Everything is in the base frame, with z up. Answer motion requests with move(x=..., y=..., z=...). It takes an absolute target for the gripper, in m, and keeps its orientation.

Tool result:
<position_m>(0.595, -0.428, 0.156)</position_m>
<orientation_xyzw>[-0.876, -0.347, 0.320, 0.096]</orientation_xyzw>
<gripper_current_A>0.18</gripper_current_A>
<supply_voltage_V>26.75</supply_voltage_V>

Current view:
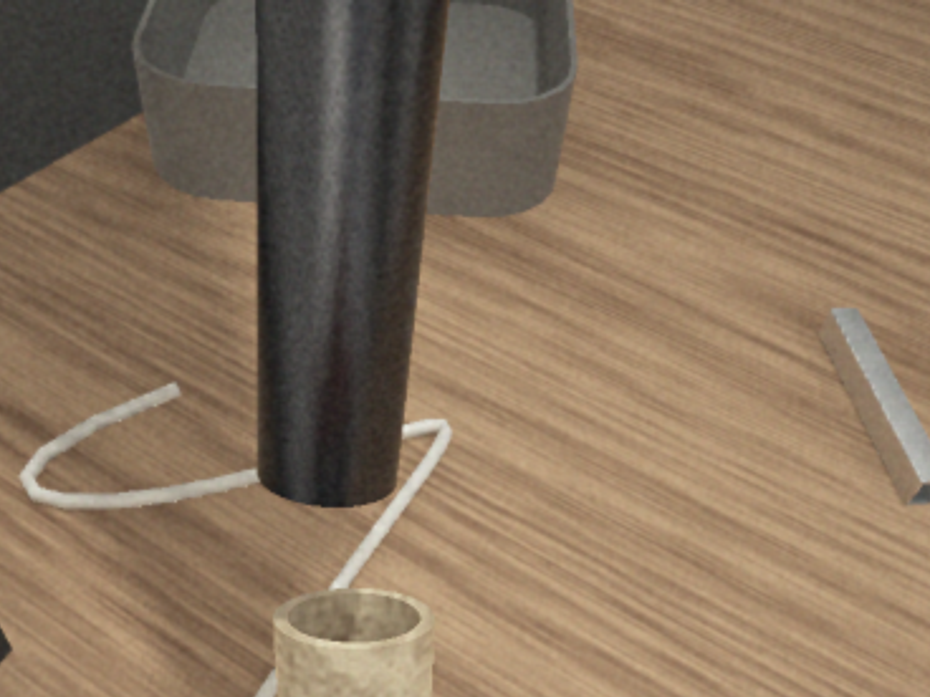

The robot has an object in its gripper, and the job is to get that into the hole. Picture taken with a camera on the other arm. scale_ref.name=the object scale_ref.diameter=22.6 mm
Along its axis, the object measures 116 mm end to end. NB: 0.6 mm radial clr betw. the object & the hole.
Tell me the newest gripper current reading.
0.18 A
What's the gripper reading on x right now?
0.595 m
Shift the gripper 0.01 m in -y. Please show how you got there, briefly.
Now at (0.595, -0.428, 0.156)
Move by (0.000, -0.010, 0.000)
x: 0.595 + 0.000 = 0.595
y: -0.428 - 0.010 = -0.438
z: 0.156 + 0.000 = 0.156
=> move(x=0.595, y=-0.438, z=0.156)
